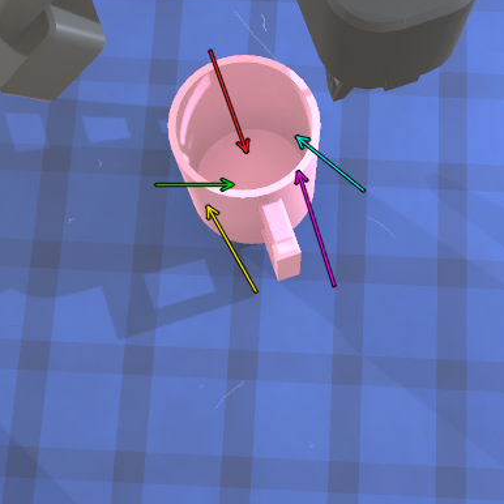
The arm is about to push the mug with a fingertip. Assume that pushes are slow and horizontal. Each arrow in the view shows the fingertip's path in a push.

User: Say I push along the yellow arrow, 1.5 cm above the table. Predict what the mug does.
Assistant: It slides, and turns clockwise by about 25° (seen from above).
